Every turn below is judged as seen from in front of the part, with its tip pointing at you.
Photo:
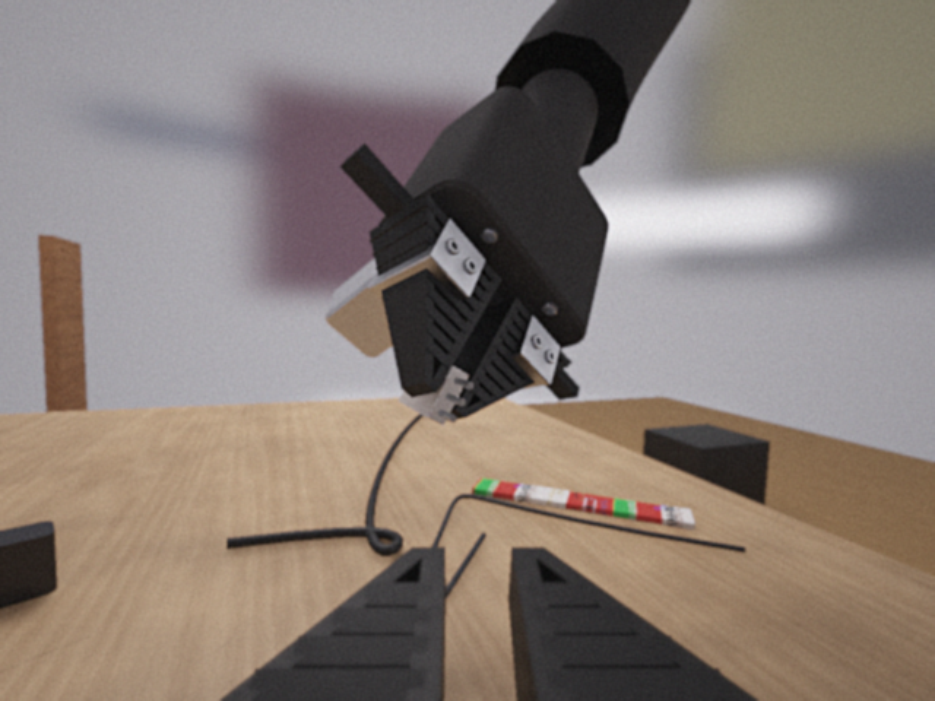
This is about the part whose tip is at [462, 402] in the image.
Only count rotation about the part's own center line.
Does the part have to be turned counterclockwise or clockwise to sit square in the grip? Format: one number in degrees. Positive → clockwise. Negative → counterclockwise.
+11.9
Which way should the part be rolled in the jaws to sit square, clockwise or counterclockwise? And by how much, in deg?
clockwise, 11.9 degrees
